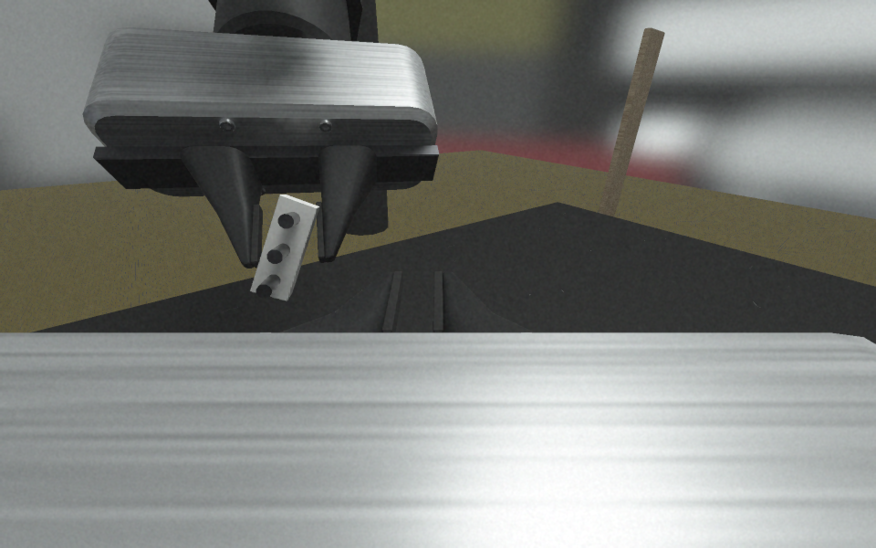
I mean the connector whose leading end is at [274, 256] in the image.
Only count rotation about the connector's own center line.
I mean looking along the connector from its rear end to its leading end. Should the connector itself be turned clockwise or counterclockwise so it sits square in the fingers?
clockwise

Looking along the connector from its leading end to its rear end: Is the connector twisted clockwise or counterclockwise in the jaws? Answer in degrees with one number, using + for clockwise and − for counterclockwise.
23
